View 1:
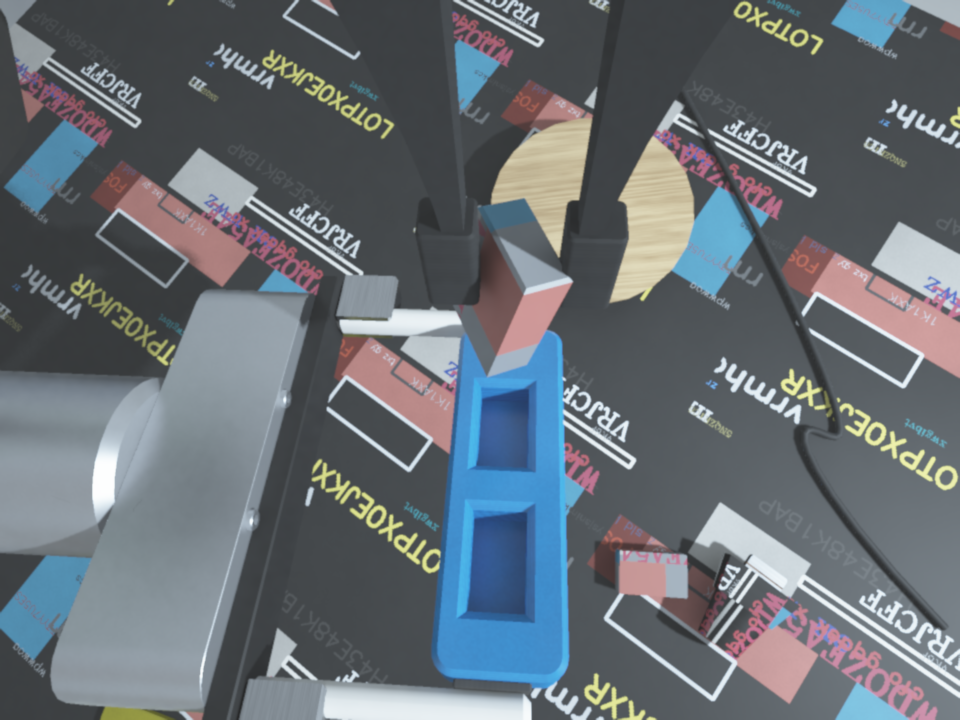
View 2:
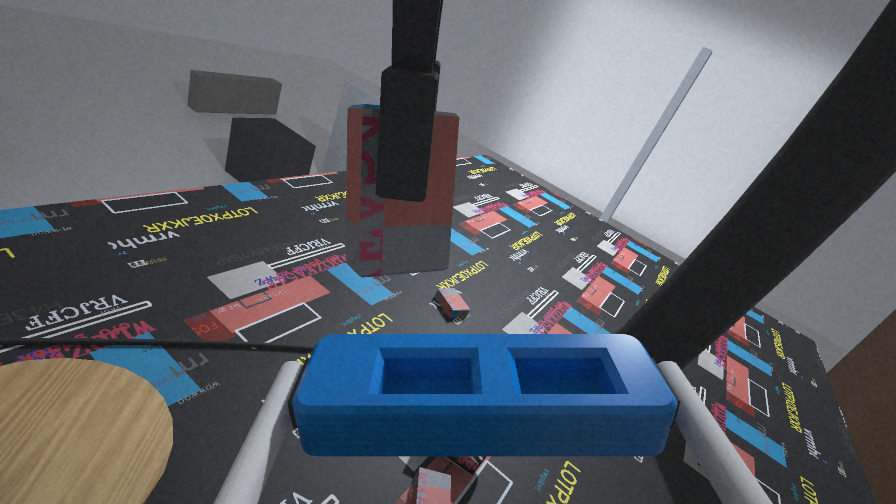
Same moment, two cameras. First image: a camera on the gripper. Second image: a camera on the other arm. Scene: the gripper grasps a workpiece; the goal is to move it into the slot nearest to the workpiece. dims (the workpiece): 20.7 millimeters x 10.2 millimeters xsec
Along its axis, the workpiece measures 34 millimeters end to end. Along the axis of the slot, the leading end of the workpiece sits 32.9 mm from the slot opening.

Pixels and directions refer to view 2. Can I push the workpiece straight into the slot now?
No. Swing the workpiece's back end 5 deg left and 12 deg toward the camera, pivoting on its tip. Turn it 27 deg clockwise, as seen from its back end. Shift the workpiece 6 mm right and 3 mm away from the camera. Then slide it straight in.

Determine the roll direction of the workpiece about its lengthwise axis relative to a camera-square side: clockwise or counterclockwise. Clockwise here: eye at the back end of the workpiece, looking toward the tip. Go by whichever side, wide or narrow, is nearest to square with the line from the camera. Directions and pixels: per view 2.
Counterclockwise

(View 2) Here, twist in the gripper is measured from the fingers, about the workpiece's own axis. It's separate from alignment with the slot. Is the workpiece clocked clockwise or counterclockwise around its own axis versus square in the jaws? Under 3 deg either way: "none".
Counterclockwise
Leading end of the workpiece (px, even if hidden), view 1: (488, 334)
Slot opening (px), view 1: (503, 422)
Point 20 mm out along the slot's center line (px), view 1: (504, 385)
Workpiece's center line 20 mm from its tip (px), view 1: (507, 285)
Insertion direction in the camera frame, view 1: [0.03, 0.55, 0.84]
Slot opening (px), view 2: (426, 369)
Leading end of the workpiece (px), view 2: (397, 268)
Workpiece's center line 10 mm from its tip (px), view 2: (398, 224)
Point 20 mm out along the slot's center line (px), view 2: (425, 306)
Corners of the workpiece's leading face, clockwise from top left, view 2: (349, 265), (427, 260), (443, 270), (361, 277)
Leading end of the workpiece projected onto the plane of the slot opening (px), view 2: (403, 379)
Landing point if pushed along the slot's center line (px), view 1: (490, 403)

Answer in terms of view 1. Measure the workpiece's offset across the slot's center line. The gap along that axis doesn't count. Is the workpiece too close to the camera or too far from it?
Too far

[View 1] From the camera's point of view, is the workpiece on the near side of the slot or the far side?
The far side.
